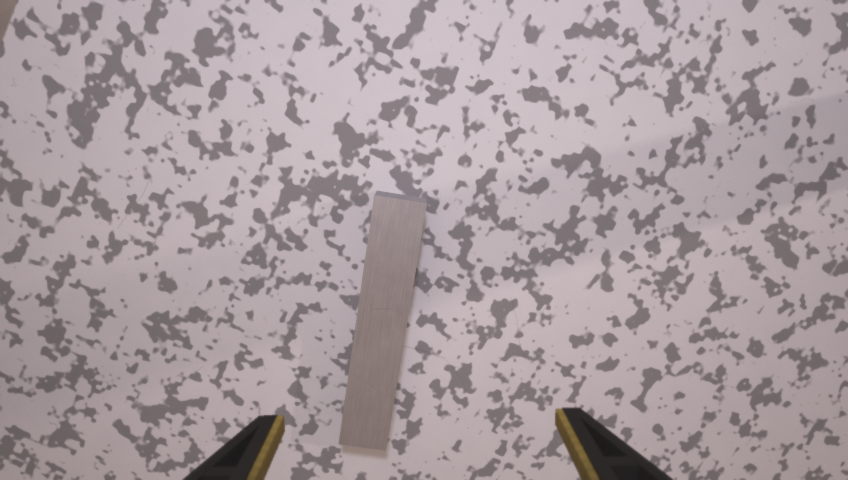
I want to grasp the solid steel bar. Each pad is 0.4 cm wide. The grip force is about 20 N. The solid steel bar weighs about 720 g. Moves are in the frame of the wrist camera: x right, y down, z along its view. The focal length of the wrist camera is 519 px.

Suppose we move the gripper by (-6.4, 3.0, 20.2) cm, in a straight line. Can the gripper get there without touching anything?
No.

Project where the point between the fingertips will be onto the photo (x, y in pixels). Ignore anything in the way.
(321, 356)

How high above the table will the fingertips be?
-0.9 cm

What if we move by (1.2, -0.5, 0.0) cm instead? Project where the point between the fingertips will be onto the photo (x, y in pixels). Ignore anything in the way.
(468, 398)
